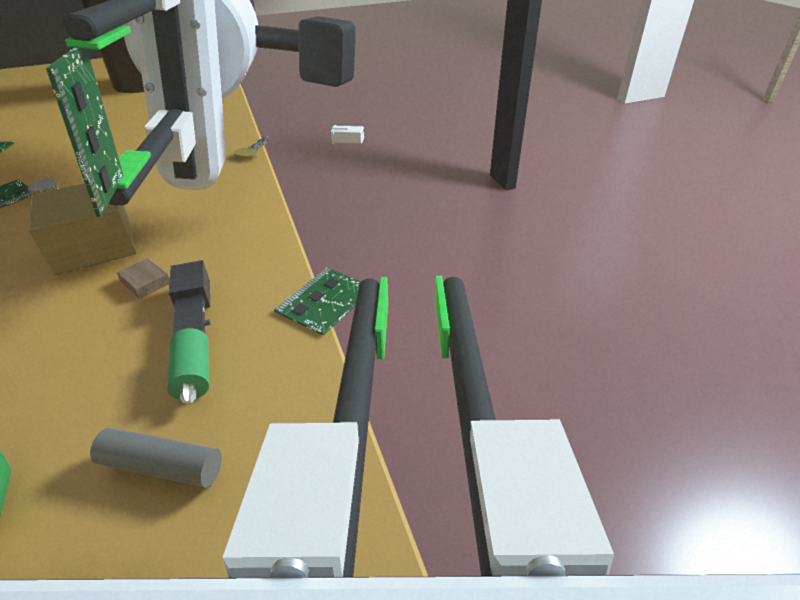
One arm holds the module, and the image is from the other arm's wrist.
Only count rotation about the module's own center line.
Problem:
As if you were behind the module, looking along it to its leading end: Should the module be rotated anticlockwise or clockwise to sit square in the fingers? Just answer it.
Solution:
anticlockwise
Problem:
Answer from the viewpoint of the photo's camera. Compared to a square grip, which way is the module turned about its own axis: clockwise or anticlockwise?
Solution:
anticlockwise
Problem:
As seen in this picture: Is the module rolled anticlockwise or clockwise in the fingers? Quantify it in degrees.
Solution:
4 degrees anticlockwise
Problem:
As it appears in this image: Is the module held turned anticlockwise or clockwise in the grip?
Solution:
anticlockwise
